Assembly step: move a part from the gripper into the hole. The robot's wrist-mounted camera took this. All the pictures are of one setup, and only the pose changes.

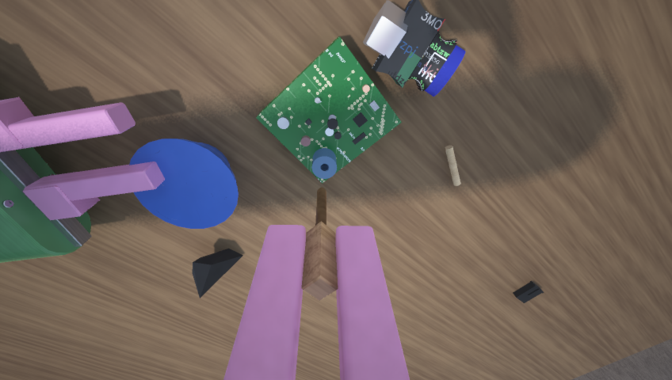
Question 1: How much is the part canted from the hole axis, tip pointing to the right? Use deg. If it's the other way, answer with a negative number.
0

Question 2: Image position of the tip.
[321, 189]

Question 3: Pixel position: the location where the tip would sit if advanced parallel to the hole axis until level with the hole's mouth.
[322, 154]

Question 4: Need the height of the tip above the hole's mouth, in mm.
44.8 mm

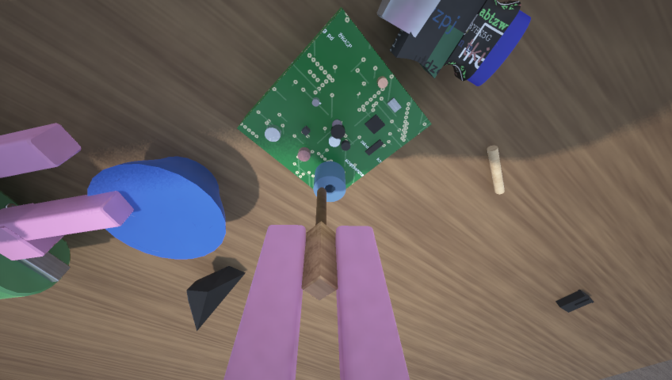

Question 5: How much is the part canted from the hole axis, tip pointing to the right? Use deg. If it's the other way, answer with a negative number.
-1

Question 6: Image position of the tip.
[321, 189]

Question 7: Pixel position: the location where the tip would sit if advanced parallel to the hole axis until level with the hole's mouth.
[321, 187]

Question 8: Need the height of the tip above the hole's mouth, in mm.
1.6 mm

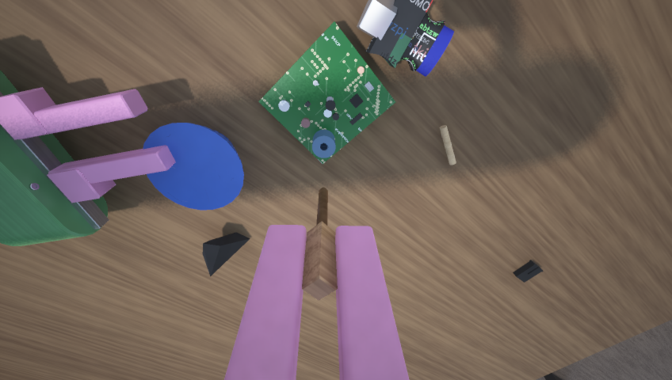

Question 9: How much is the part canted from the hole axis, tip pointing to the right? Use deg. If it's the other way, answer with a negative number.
1

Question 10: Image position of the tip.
[323, 189]

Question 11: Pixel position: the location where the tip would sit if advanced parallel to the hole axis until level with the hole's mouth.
[323, 145]

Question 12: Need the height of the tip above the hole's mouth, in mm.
62.2 mm
